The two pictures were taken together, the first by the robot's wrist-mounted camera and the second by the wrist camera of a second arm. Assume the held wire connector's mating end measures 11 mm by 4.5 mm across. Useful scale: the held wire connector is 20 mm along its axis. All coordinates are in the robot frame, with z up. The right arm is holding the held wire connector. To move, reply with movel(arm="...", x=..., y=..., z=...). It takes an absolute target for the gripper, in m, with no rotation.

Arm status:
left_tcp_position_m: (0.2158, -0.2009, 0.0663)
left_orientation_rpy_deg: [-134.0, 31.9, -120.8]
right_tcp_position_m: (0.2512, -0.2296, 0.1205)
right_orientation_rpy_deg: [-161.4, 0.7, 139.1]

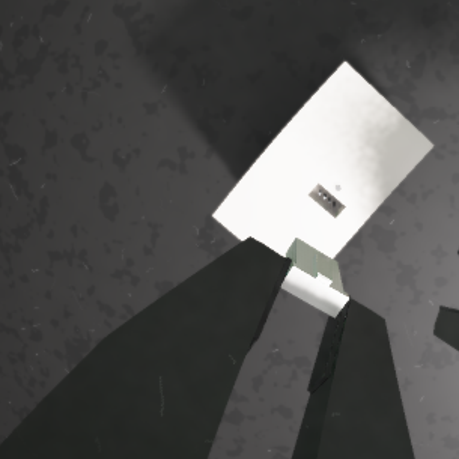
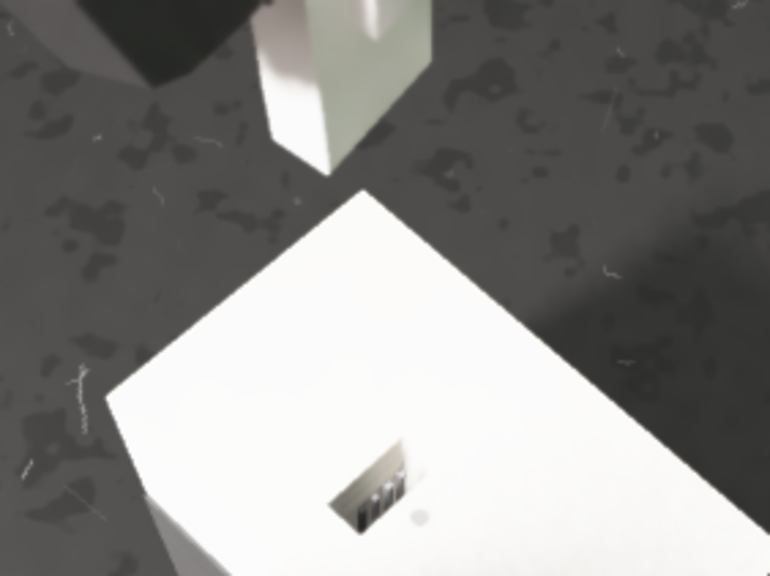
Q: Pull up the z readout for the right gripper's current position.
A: 0.1205 m

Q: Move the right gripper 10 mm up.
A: movel(arm="right", x=0.2512, y=-0.2296, z=0.1305)
